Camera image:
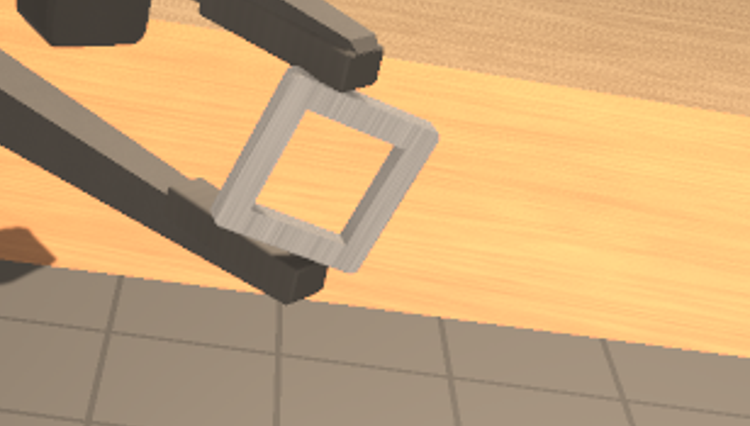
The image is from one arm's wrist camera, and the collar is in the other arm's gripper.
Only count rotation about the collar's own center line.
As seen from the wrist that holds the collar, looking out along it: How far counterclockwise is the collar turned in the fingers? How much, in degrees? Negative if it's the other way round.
18

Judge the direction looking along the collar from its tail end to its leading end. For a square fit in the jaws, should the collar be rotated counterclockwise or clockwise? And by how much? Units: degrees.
18 deg clockwise

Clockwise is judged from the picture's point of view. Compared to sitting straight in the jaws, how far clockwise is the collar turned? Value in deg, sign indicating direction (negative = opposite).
18
